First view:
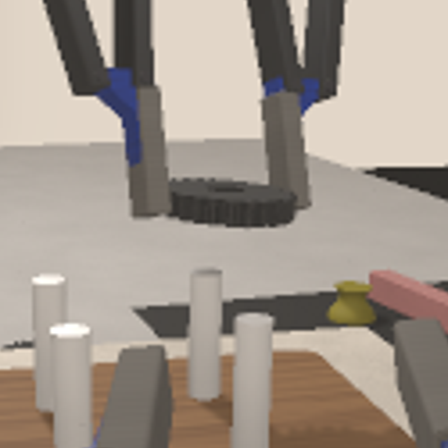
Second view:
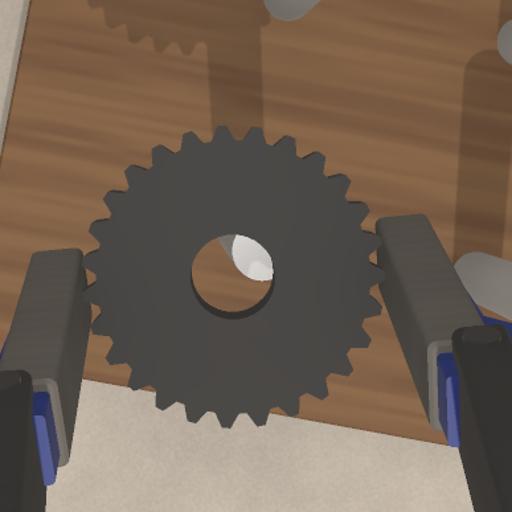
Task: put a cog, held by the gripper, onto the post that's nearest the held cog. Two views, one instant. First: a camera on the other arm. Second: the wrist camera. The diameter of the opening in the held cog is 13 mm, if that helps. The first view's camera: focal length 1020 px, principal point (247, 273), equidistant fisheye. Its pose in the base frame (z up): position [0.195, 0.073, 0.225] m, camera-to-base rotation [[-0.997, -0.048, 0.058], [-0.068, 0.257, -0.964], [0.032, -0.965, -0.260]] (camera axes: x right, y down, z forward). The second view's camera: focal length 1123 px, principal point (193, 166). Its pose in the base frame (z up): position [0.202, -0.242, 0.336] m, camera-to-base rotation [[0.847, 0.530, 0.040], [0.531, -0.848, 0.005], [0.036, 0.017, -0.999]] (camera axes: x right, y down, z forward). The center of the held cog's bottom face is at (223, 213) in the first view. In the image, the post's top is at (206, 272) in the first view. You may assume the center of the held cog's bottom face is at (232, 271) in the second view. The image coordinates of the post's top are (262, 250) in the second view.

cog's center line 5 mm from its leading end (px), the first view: (225, 199)
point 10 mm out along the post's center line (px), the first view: (207, 242)
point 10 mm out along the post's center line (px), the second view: (268, 256)
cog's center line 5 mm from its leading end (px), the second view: (232, 274)
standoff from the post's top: 19 mm
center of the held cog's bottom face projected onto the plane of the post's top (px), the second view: (224, 259)
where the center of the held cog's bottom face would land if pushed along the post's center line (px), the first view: (222, 269)
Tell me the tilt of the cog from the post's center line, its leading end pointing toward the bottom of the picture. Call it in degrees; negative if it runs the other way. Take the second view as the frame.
0
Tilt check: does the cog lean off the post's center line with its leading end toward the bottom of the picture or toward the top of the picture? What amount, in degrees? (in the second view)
0 degrees
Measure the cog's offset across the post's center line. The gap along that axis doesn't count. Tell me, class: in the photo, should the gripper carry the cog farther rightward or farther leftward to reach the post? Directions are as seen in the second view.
It should carry it farther rightward.
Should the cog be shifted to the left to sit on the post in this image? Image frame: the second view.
No
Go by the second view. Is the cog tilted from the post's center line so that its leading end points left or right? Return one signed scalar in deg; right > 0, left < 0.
3
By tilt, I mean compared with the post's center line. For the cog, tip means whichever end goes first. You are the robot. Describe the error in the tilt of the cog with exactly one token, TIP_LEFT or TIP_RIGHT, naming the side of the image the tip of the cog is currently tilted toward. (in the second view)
TIP_RIGHT
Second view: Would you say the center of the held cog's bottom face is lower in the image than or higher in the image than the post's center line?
lower
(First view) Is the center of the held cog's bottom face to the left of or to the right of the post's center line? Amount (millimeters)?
right, 5 mm
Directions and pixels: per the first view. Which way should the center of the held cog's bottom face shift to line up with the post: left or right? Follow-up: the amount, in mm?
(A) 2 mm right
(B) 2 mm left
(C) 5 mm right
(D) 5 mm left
D
